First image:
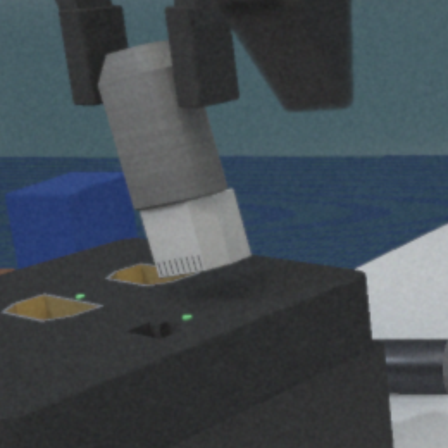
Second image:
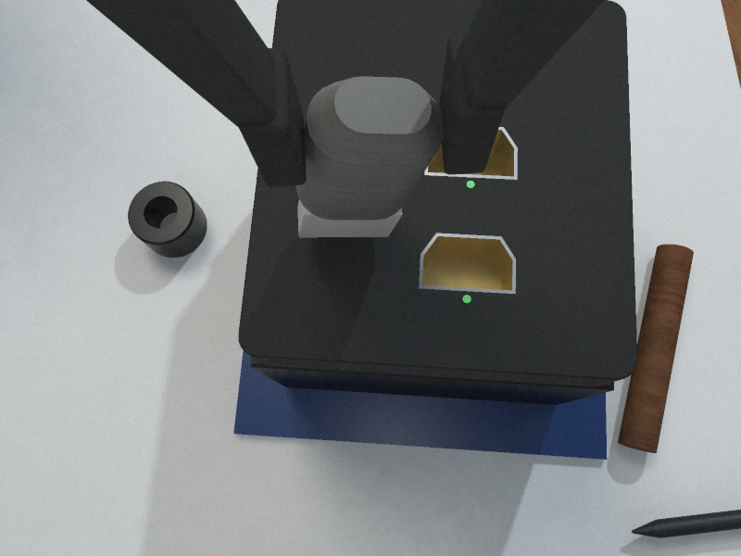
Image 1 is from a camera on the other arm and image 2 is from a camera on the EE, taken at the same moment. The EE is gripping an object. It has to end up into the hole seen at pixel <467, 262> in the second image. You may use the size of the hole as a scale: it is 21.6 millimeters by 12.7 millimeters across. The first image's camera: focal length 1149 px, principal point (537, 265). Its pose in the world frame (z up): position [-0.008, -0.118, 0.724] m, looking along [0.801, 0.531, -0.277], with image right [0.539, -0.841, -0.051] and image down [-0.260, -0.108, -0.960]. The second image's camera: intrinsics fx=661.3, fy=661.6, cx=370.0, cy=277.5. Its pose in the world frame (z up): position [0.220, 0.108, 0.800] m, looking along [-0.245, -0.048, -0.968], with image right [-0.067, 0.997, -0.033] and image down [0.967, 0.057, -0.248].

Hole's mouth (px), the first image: (148, 275)
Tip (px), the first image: (200, 268)
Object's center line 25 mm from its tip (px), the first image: (171, 165)
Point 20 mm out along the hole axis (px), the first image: (136, 199)
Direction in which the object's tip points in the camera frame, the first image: [0.22, 0.96, 0.17]
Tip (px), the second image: (342, 212)
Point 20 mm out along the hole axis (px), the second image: (478, 237)
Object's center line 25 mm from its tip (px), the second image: (358, 171)
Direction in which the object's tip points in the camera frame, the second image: [-0.17, 0.24, 0.96]
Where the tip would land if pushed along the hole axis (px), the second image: (344, 223)
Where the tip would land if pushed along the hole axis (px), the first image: (205, 299)
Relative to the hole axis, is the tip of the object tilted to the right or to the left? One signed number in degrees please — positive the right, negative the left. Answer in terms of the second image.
-12
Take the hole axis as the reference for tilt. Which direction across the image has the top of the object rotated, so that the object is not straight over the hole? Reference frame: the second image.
Right
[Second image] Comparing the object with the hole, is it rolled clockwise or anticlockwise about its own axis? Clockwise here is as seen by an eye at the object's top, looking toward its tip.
Anticlockwise
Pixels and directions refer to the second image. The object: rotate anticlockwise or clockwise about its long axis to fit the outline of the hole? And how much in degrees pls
7 deg clockwise
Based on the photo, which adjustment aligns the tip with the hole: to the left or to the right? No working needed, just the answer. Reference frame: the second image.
Right
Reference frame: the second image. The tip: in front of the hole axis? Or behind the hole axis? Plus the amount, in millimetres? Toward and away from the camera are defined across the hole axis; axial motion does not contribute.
8.2 mm behind
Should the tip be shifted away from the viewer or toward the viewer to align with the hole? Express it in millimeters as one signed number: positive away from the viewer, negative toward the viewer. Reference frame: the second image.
-8.2
